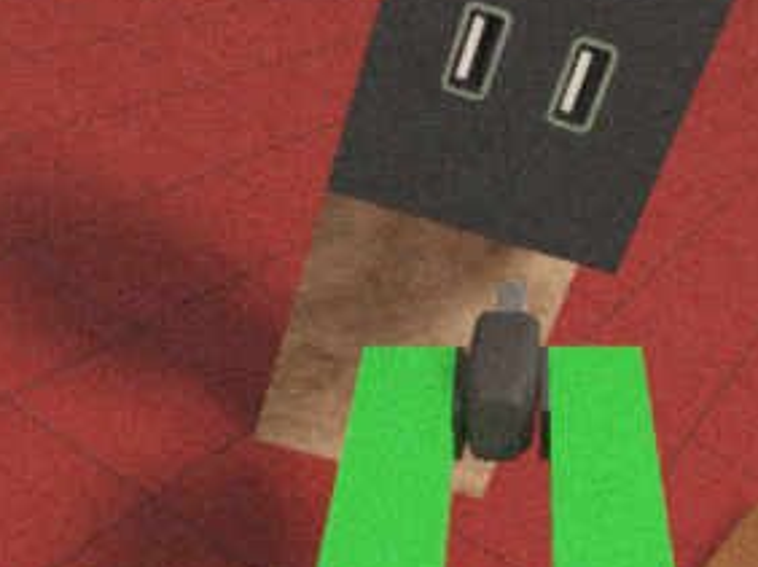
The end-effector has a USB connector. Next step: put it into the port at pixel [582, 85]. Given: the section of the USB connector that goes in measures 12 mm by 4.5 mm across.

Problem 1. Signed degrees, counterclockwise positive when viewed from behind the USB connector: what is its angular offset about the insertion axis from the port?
+18.7
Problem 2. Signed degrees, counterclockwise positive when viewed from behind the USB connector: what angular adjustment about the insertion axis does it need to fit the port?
-18.7
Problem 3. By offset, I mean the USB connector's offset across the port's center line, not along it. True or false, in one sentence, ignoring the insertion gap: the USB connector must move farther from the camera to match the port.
False, it must not move farther from the camera.
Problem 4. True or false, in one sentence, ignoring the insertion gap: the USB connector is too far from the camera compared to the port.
True, it is too far from the camera.
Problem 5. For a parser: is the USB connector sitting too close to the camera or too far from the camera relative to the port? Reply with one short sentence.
It is too far from the camera.
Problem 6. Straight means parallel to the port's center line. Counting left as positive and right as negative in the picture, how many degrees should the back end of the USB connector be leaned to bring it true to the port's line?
-4.2°
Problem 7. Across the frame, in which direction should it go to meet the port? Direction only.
right
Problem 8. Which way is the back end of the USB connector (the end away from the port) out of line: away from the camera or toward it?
Toward it
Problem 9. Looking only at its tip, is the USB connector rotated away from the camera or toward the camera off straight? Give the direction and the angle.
Away from the camera, 3.5°
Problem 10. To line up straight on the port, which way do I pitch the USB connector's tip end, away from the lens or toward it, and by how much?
Toward the lens, 3.5°
